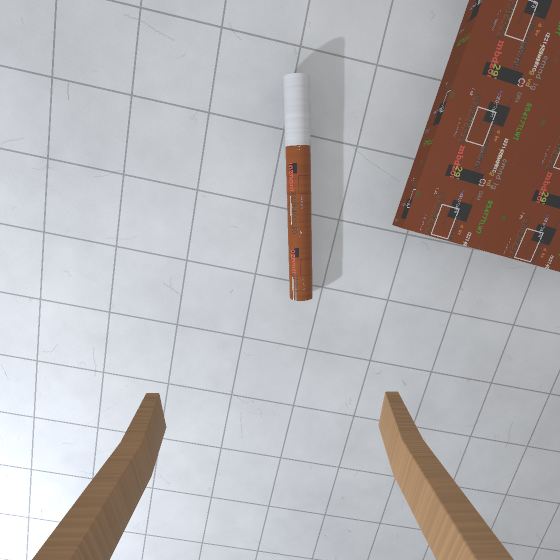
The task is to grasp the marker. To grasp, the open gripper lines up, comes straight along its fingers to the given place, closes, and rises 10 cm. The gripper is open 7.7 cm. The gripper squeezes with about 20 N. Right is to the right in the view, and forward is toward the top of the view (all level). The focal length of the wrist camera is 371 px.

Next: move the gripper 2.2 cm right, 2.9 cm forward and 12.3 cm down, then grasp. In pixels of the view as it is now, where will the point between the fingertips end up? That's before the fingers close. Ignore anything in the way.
(306, 260)

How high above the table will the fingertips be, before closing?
1.8 cm

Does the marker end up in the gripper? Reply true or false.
false

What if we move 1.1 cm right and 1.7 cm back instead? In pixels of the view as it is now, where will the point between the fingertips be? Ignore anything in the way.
(302, 450)

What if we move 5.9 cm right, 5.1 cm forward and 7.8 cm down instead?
(385, 236)

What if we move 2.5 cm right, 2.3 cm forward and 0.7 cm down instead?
(341, 341)

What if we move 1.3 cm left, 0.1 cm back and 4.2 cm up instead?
(218, 517)

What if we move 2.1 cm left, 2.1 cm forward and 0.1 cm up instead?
(209, 357)

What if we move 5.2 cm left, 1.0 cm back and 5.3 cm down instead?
(167, 367)

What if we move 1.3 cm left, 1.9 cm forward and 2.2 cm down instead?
(240, 334)
